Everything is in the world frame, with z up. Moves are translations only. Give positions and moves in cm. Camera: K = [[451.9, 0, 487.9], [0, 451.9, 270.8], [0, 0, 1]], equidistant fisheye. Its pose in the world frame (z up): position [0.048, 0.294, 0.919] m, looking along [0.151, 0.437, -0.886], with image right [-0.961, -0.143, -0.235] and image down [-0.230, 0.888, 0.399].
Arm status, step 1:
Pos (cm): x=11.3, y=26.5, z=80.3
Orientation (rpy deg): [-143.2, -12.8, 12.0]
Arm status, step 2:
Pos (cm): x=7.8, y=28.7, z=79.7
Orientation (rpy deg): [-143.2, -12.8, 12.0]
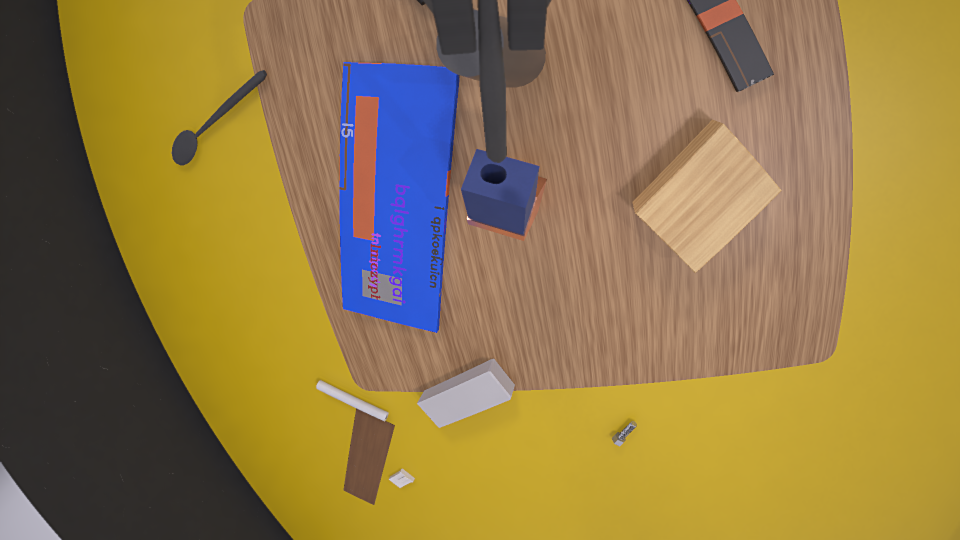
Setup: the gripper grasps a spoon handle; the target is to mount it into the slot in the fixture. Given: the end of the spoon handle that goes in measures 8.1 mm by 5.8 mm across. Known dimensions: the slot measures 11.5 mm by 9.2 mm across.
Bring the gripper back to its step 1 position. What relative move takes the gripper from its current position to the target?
x=3.5, y=-2.2, z=0.6
